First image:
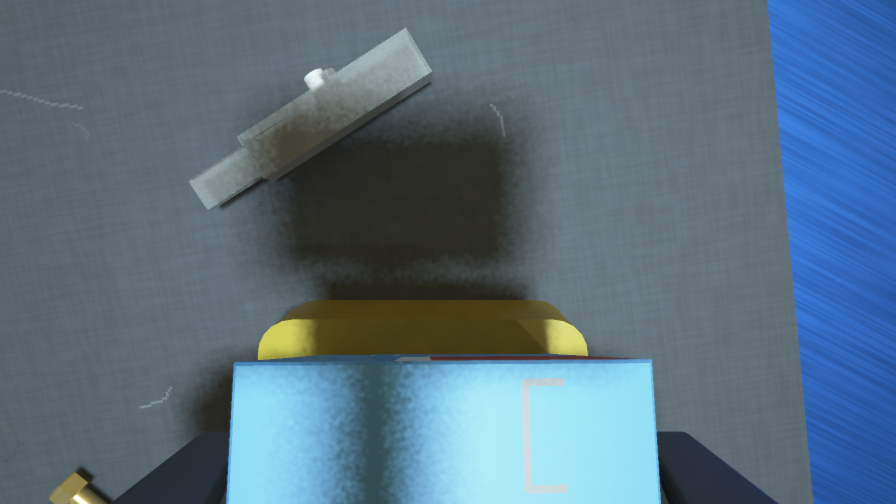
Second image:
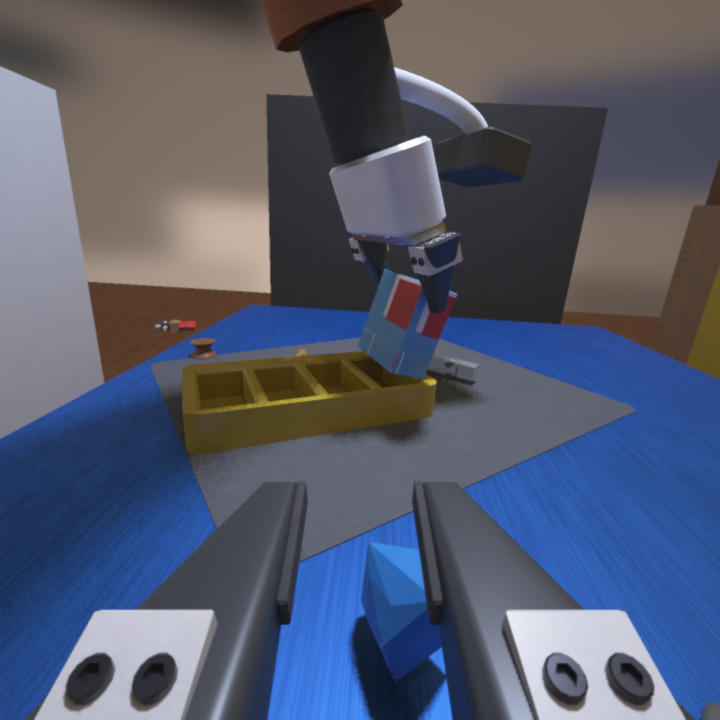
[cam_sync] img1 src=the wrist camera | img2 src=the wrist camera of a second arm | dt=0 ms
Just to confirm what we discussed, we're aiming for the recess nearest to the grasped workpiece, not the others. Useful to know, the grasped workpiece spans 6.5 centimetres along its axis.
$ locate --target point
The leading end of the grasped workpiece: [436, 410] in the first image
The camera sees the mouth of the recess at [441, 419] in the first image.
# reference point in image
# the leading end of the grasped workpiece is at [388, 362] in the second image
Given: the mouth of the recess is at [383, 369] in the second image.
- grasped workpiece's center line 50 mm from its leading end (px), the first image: [442, 446]
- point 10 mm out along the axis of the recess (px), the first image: [441, 436]
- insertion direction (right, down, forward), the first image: [0.00, -0.13, 0.99]
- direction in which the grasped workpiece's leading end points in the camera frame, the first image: [-0.04, 0.15, 0.99]
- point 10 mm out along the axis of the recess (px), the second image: [384, 357]
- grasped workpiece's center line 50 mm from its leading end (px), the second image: [411, 300]
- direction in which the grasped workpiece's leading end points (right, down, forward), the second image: [-0.32, 0.92, 0.22]
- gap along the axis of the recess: 5 mm
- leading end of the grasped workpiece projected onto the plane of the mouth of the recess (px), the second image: [387, 368]
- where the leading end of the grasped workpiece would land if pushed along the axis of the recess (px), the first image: [436, 403]
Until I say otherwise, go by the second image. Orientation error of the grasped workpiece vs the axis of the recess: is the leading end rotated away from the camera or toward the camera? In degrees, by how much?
toward, 6°
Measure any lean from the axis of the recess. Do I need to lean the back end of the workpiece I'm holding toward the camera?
Yes.
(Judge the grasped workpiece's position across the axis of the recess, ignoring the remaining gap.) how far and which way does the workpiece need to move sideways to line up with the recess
3 mm left
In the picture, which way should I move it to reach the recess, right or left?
left
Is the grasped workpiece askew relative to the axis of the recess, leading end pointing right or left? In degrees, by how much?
left, 15°
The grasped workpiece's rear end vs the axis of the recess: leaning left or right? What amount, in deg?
right, 15°
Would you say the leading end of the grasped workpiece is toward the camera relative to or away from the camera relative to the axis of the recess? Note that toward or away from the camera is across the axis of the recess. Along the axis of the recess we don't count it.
away
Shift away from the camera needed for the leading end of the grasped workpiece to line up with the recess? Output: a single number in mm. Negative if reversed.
-3
